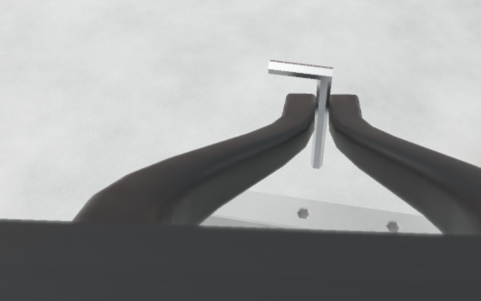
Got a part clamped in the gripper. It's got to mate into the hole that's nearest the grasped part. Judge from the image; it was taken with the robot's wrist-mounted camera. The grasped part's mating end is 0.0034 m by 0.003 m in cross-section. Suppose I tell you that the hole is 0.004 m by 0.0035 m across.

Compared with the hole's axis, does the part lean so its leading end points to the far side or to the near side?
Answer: far side
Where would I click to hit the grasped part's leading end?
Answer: (316, 164)
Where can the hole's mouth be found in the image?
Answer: (303, 213)
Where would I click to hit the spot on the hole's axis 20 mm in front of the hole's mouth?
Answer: (303, 177)
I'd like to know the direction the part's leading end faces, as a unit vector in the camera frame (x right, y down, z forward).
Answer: [-0.02, 0.67, 0.74]
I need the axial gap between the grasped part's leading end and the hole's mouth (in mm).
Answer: 27.0
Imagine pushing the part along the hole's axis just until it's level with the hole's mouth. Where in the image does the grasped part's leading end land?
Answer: (314, 214)
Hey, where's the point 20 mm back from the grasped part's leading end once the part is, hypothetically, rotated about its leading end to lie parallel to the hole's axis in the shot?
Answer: (317, 118)
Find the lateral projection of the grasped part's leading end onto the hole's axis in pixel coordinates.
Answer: (303, 162)
